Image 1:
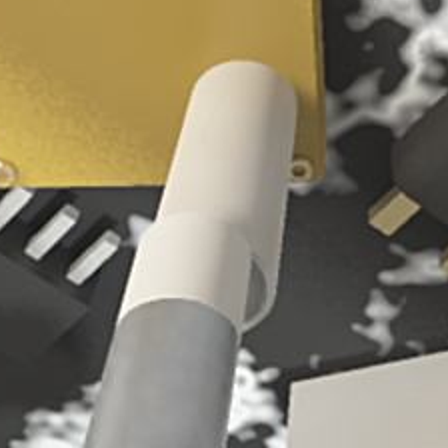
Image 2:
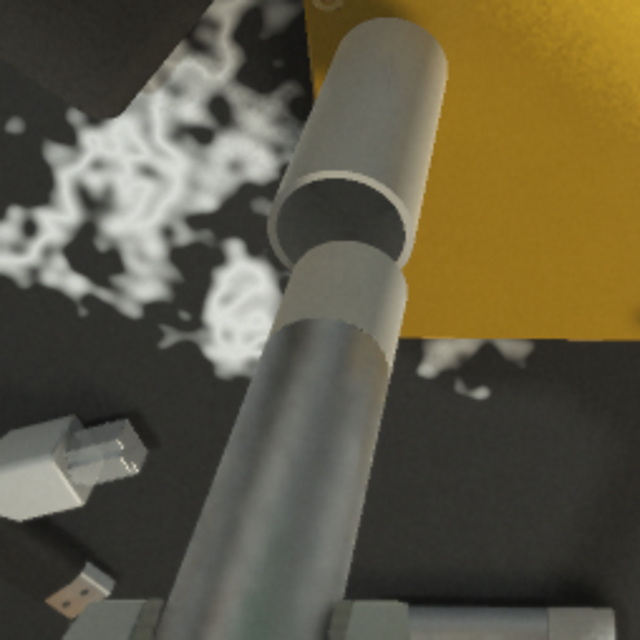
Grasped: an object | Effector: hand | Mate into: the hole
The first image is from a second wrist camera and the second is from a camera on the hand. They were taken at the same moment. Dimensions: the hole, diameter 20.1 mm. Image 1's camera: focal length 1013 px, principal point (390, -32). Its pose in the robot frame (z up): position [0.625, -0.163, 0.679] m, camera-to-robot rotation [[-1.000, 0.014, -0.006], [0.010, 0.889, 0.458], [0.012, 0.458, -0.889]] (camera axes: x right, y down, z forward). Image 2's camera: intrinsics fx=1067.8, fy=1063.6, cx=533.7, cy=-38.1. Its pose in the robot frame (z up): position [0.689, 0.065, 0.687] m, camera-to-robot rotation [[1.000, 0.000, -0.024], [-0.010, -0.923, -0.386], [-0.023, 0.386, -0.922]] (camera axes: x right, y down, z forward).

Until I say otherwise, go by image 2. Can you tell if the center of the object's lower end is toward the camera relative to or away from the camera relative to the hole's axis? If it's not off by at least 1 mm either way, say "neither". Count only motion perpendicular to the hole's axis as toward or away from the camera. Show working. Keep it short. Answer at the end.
Image 2: tip at (349, 287), hole at (340, 232)
Image 1: tip at (195, 253), hole at (207, 288)
Let g be the gap along the axis, d the offset away from image 2's camera, and s the offset to the right in image 2
s ≈ 3.6 mm
In image 2 it looks 7.7 mm out along the axis: 0.62 g + 0.78 d - 0.01 s = 7.7
In image 1 it looks -5.0 mm out along the axis: 0.71 g - 0.7 d - 0.05 s = -5.0
Solving: g = 1.7 mm, d = 8.6 mm
=> away

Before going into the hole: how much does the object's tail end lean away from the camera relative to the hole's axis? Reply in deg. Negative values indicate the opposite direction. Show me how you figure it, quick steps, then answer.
Tip at (349, 287)
50 mm back along its center line: (265, 574)
If it were straight, that would be at (268, 581)
The difference has a component of 5.9 px toward the camera
At about 6.1 px/mm, that's 5.9 / 6.1 = 1.0 mm
Its tail end leans asin(1.0 / 50) = 1° that way, so its tip points away from the camera
=> -1
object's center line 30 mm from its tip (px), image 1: (162, 412)
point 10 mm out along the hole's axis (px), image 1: (198, 334)
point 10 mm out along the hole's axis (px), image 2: (327, 274)
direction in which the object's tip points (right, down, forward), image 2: [0.03, -0.37, 0.93]
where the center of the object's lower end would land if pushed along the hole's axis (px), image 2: (351, 280)
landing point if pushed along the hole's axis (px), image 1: (197, 246)
